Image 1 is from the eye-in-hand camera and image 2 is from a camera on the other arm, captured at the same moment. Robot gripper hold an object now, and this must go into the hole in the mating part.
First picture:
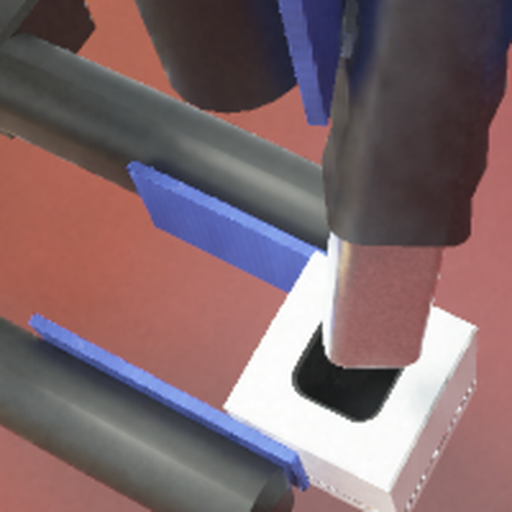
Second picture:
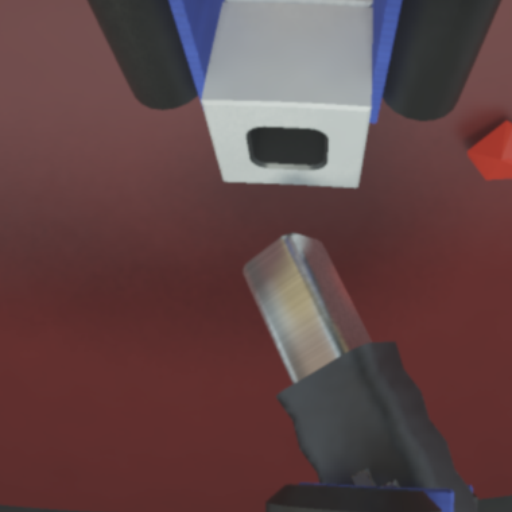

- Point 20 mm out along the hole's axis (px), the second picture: (275, 294)
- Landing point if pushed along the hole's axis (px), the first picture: (380, 379)
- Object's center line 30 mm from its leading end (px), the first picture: (420, 51)
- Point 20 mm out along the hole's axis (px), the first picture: (327, 293)
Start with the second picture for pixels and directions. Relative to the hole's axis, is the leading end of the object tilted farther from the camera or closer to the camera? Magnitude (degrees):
Farther, 5°
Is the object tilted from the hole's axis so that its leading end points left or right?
Left
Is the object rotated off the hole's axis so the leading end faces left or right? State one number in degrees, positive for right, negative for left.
-27
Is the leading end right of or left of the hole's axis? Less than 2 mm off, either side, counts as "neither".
neither
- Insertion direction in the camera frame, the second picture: [0.04, -0.95, 0.29]
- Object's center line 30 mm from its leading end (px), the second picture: (386, 471)
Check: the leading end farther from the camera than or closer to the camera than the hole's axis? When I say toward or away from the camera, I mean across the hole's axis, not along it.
Farther
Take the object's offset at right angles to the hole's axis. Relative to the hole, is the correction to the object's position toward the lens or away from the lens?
Toward the lens
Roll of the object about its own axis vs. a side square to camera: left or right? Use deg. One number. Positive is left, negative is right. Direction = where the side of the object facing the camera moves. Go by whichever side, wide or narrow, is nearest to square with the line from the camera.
27
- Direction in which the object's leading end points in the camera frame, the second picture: [-0.43, -0.86, 0.29]
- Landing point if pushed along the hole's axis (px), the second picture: (289, 163)
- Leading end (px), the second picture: (281, 255)
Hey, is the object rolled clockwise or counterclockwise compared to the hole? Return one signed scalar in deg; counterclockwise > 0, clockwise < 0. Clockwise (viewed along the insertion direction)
34
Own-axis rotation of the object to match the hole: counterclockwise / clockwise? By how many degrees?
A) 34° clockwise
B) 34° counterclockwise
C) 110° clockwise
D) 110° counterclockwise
A
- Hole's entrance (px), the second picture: (287, 149)
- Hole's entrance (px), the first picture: (350, 365)
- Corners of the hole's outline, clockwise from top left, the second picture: (248, 128), (325, 131), (323, 169), (254, 166)
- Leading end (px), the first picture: (370, 334)
